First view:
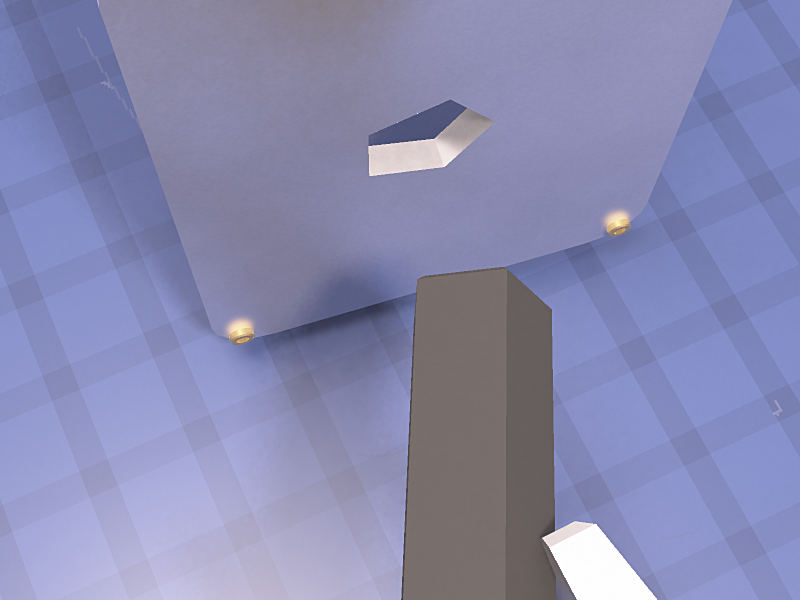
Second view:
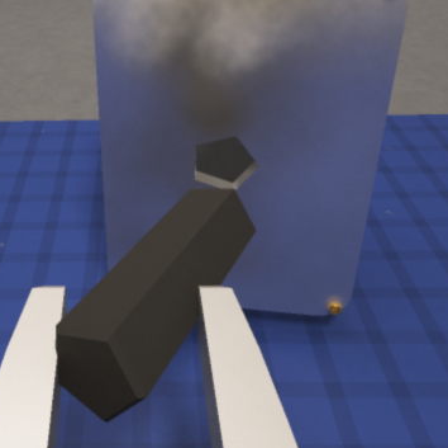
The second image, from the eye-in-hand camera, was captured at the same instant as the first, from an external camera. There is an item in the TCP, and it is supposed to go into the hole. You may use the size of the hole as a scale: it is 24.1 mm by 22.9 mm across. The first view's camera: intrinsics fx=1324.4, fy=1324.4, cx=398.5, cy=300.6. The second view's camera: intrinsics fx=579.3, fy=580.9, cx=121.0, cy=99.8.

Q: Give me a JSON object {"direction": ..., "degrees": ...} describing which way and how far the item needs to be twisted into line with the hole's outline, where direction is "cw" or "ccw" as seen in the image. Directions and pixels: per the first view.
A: {"direction": "ccw", "degrees": 2}
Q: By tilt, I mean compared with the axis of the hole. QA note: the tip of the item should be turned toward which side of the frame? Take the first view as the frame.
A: Left
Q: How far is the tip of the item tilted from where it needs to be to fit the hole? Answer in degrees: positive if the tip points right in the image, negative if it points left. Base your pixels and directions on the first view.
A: +18°
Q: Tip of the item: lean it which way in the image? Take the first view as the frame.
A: Left
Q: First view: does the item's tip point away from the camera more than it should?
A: yes
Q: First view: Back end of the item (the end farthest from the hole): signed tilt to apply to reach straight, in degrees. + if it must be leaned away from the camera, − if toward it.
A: 13°
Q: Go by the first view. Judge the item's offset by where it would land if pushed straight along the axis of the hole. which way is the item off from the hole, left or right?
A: left
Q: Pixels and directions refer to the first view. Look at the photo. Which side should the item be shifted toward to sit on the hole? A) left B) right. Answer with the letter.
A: B
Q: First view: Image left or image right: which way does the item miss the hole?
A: Image left
